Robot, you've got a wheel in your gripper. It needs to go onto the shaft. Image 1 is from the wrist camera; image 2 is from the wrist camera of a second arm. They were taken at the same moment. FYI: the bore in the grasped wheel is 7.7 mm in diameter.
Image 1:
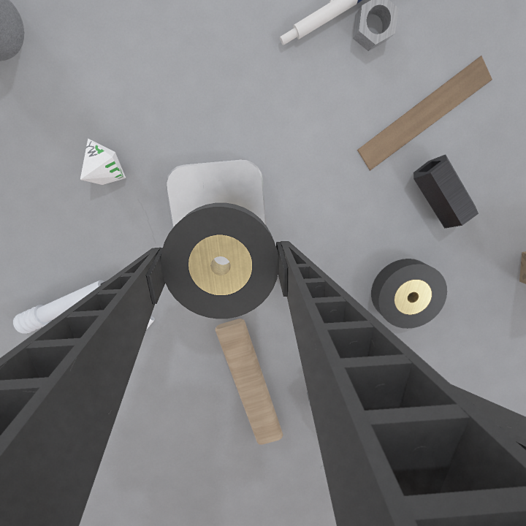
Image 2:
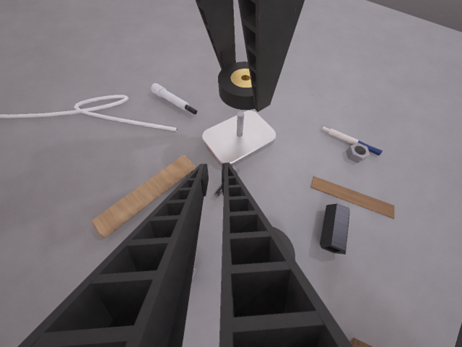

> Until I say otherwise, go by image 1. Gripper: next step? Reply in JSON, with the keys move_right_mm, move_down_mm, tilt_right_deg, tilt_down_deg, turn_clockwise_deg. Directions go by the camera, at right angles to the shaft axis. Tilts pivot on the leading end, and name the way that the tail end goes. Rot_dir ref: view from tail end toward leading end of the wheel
{"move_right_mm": -4.6, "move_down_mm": 0.1, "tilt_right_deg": 0, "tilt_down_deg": -1, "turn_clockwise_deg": 0}
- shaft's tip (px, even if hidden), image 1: (216, 242)
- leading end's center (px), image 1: (222, 256)
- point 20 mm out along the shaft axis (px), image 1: (213, 251)
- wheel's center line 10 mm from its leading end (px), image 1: (221, 263)
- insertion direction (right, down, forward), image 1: [-0.05, -0.29, 0.95]
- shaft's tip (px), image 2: (240, 114)
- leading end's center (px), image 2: (244, 92)
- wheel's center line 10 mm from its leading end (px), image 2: (245, 82)
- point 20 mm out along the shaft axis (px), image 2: (241, 97)
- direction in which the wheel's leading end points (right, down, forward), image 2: [-0.01, 0.48, 0.88]
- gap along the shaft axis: 28.2 mm
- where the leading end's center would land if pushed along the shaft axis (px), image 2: (243, 116)
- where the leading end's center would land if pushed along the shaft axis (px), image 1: (225, 241)

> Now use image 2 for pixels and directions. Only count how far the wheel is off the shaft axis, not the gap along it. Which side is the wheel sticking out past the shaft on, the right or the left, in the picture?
right

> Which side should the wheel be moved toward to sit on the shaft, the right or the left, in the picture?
left
